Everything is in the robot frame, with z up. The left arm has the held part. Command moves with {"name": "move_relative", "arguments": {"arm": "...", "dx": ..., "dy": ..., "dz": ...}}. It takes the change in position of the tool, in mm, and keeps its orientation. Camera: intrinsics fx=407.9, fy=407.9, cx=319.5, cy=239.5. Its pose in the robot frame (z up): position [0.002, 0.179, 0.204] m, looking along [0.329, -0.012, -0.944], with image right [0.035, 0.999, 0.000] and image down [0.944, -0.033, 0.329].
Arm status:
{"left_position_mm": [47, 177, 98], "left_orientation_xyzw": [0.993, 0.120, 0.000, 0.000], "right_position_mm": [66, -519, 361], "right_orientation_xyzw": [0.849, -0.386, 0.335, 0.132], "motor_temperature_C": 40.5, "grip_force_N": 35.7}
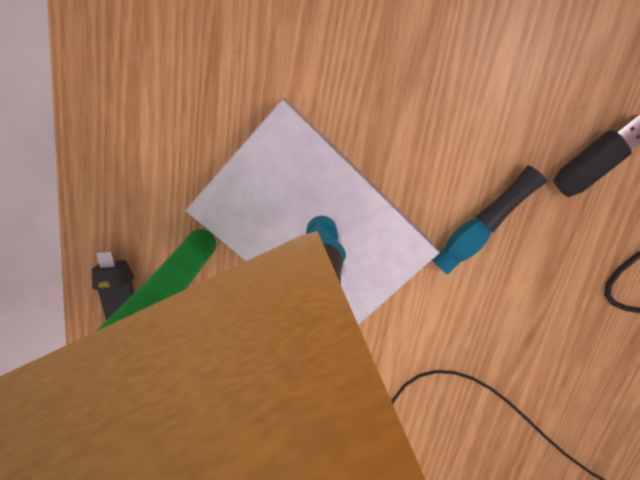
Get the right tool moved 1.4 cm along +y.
{"name": "move_relative", "arguments": {"arm": "right", "dx": 0, "dy": 14, "dz": 0}}
